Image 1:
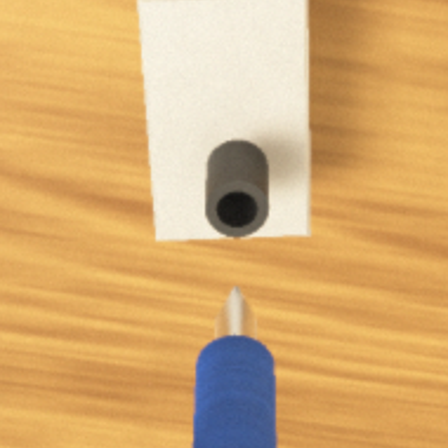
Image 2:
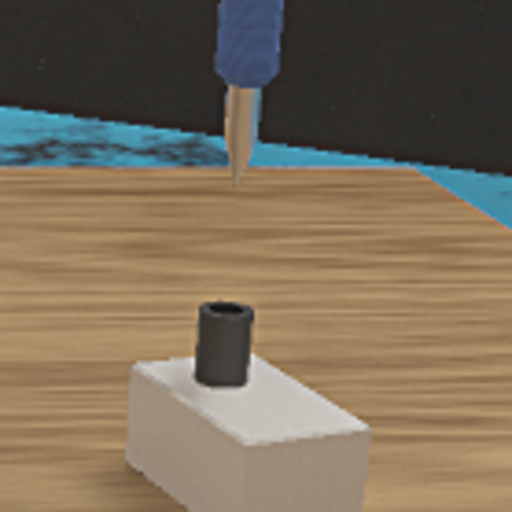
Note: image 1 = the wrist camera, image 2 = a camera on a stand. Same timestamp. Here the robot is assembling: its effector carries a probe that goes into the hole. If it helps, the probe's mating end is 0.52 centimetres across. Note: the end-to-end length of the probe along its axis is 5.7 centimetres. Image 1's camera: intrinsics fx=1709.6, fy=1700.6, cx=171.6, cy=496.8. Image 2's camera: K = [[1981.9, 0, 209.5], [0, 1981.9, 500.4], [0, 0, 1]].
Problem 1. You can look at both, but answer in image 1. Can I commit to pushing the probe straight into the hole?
Yes. It's lined up and straight, so slide it straight in.
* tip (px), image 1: x=236, y=288
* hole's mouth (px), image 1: x=237, y=209
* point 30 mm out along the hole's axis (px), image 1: x=236, y=329
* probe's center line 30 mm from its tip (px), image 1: x=234, y=427
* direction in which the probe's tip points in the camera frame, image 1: [0.03, -0.63, 0.77]
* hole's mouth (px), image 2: x=226, y=309
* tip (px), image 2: x=236, y=185
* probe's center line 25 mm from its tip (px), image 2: x=249, y=24
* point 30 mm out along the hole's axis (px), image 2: x=241, y=125
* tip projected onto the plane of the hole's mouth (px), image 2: x=226, y=309
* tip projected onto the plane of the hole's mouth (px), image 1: x=236, y=209
